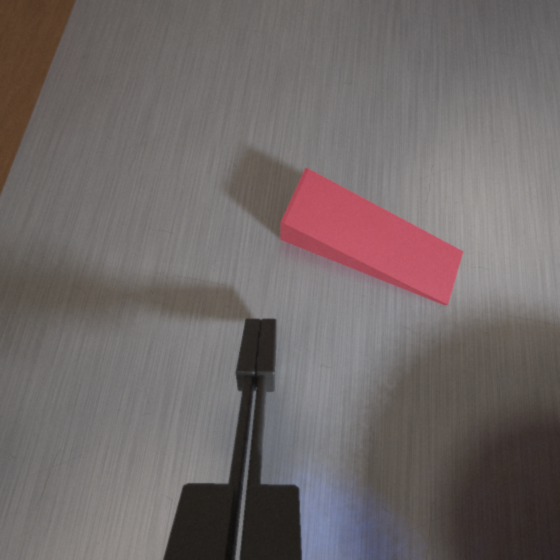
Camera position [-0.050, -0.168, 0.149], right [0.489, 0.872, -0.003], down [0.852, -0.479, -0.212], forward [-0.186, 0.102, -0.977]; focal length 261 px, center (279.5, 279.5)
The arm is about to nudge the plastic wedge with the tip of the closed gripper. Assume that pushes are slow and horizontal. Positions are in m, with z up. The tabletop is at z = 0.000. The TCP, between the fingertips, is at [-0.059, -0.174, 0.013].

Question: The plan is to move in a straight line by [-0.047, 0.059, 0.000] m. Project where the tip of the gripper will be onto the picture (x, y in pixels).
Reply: [314, 203]

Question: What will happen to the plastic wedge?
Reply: It slides, and turns clockwise by about 25° (seen from above).

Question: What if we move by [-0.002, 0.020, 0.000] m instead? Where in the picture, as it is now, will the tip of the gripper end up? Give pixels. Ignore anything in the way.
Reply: [293, 305]

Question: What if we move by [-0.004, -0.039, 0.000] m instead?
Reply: [190, 358]
